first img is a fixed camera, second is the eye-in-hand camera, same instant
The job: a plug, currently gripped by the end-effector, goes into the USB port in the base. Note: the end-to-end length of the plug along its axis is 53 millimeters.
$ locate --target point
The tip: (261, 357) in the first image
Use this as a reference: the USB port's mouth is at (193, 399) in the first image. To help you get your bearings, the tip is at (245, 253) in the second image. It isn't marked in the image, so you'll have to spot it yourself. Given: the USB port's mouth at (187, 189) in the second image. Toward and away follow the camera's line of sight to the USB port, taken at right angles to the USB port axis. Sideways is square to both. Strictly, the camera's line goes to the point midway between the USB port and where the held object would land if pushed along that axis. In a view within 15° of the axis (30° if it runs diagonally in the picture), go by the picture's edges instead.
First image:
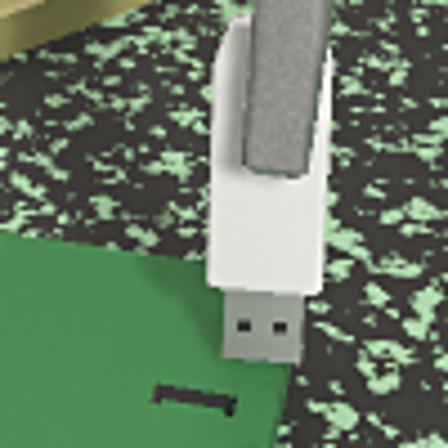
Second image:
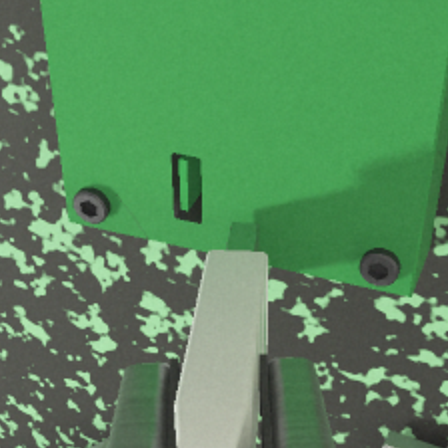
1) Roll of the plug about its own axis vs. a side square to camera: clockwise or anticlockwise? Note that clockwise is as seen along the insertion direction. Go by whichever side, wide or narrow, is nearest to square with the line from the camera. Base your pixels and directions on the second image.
anticlockwise

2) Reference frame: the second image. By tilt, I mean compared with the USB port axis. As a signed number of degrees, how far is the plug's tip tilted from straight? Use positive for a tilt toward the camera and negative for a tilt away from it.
-10°

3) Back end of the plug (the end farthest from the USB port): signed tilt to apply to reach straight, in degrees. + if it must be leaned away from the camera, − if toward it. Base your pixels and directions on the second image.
10°

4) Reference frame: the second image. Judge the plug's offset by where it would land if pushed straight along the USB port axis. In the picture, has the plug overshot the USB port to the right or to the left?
It has overshot to the right.

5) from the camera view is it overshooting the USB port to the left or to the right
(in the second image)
to the right

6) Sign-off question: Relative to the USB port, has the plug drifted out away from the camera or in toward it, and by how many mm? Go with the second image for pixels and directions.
Out away from the camera, 2.9 mm

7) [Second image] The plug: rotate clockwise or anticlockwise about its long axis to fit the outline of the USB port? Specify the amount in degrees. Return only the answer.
clockwise, 2°
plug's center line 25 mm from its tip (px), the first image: (268, 200)
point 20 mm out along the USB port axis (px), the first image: (202, 287)
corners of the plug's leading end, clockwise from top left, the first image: (223, 348), (302, 355), (300, 366), (221, 358)
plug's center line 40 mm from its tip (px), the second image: (219, 417)
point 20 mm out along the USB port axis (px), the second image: (136, 259)
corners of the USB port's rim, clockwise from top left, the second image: (170, 152), (201, 158), (202, 224), (173, 218)
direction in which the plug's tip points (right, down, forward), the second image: [0.09, -0.64, 0.77]
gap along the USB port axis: 2.0 mm
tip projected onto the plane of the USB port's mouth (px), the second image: (249, 246)
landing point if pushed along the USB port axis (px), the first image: (260, 368)
